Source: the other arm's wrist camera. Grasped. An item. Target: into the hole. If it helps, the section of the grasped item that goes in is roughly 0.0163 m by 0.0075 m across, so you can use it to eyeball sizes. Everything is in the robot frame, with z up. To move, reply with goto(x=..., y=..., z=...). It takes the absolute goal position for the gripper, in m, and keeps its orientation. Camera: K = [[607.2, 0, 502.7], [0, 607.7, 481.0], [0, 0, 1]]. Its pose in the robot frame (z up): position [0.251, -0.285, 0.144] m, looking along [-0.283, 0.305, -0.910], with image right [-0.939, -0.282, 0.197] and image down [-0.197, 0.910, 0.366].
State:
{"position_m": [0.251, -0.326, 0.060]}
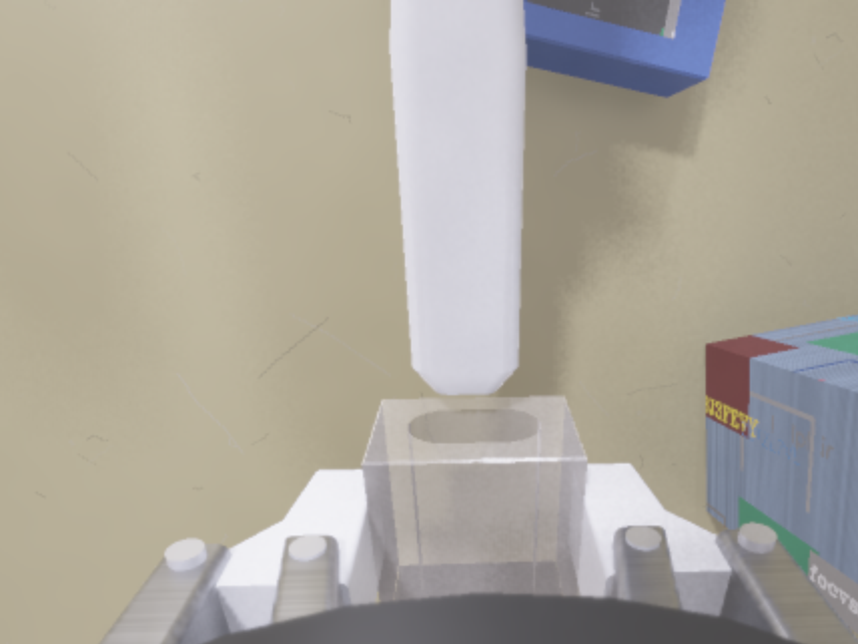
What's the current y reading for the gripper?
-0.326 m
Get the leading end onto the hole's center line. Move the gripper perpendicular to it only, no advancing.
goto(x=0.250, y=-0.326, z=0.062)
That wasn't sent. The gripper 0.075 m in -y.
goto(x=0.251, y=-0.401, z=0.060)
